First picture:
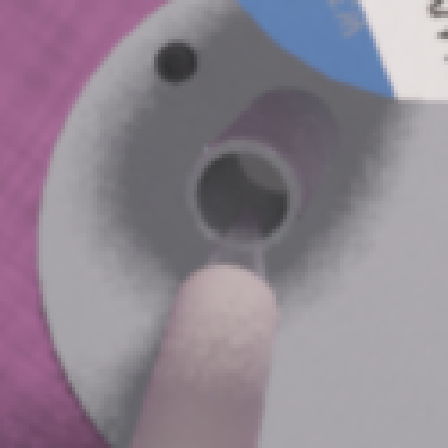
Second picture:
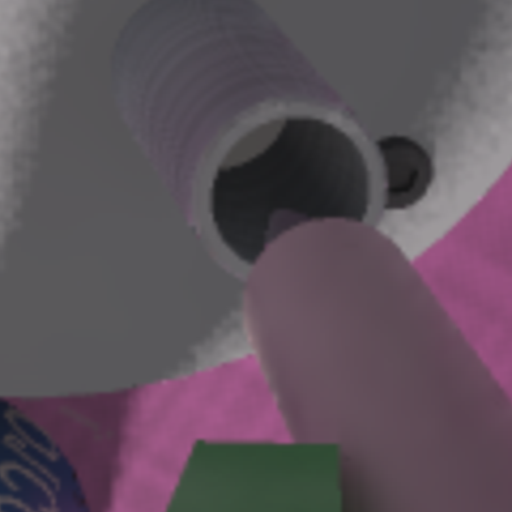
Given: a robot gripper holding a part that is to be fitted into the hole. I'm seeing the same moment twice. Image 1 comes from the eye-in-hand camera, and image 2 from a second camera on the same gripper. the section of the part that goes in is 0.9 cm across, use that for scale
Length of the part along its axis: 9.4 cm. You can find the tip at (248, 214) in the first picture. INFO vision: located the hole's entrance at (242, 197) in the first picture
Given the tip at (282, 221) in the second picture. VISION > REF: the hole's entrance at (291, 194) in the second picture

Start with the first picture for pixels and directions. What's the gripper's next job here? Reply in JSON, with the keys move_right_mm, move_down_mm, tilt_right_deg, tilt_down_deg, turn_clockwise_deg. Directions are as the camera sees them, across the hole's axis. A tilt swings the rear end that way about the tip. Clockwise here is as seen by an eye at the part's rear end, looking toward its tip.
{"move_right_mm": -2.0, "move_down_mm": -0.2, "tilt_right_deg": -6, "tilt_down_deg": -7, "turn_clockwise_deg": 0}
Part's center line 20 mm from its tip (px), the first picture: (230, 291)
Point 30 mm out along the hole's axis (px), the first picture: (181, 276)
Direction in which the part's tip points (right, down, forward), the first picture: [0.11, -0.50, 0.86]
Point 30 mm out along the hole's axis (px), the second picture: (405, 347)
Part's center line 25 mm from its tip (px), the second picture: (331, 306)
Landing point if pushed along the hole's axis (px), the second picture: (263, 194)
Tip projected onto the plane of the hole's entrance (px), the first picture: (258, 200)
